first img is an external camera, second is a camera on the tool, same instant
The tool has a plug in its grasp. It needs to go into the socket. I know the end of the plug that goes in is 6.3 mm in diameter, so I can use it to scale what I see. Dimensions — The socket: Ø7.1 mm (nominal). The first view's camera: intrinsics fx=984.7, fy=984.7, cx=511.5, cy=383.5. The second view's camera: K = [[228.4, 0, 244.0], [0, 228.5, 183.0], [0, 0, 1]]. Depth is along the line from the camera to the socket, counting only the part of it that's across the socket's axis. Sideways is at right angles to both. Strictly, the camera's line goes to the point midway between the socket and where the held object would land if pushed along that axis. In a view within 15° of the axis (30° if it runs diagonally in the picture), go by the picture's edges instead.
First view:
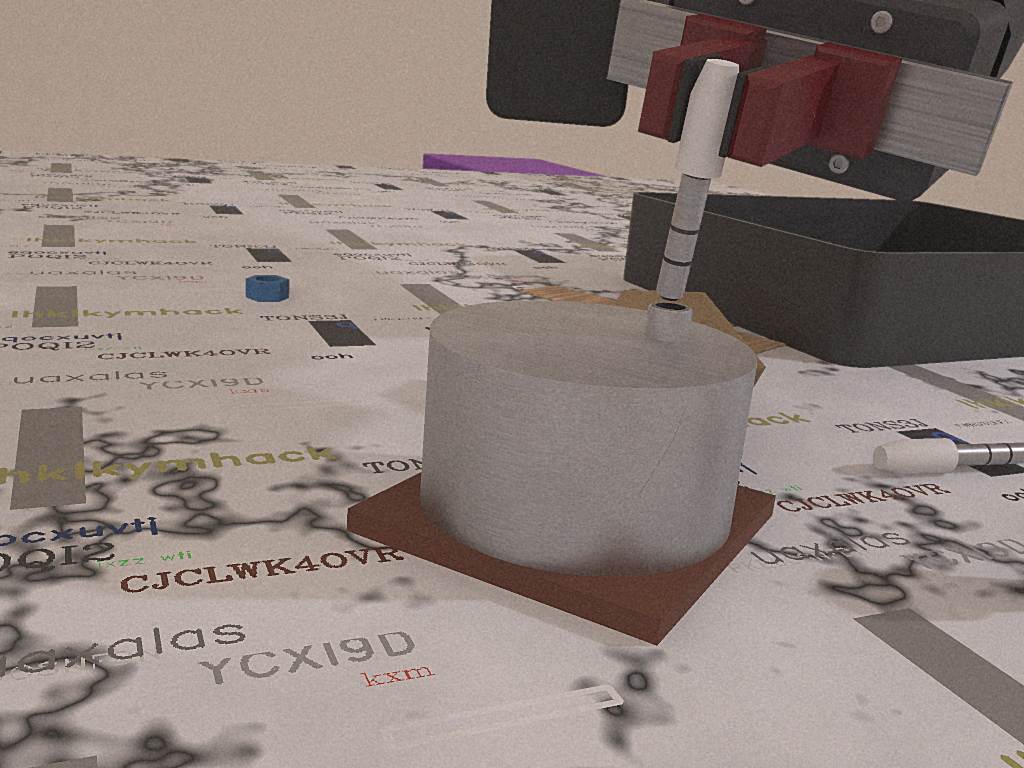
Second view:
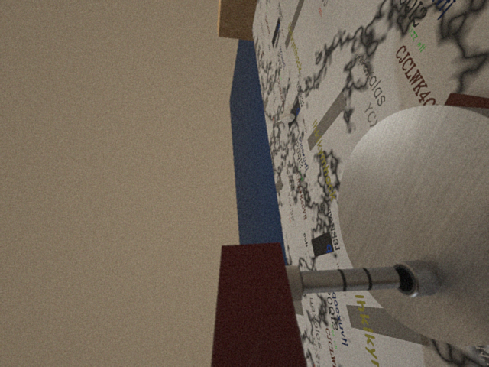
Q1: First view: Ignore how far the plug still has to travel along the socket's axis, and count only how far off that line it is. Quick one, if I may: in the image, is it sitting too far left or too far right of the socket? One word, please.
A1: left
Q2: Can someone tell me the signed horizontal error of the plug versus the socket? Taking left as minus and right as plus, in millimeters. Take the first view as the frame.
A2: -0.7 mm
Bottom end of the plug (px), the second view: (396, 277)
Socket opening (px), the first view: (670, 306)
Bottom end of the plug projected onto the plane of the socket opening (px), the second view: (402, 276)
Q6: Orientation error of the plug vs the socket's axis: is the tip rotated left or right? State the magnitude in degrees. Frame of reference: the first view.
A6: 5° left
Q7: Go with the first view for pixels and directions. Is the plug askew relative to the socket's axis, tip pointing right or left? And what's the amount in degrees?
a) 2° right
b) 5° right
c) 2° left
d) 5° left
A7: d
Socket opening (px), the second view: (402, 279)
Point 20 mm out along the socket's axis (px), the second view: (344, 284)
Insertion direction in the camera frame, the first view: [-0.08, 0.95, 0.30]
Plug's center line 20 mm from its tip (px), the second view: (330, 280)
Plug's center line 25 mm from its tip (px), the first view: (692, 193)
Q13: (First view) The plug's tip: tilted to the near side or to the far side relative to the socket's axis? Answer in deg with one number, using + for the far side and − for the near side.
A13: 11
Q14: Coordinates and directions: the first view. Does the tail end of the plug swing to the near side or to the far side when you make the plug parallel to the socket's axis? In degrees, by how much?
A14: 11° to the far side
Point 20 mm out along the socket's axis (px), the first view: (682, 220)
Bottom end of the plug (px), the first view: (668, 296)
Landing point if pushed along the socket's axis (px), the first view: (667, 306)
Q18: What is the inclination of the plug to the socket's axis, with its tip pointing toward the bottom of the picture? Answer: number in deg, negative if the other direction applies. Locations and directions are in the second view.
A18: 2
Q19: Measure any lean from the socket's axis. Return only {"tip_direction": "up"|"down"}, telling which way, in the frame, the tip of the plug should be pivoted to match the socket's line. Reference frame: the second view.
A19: {"tip_direction": "up"}
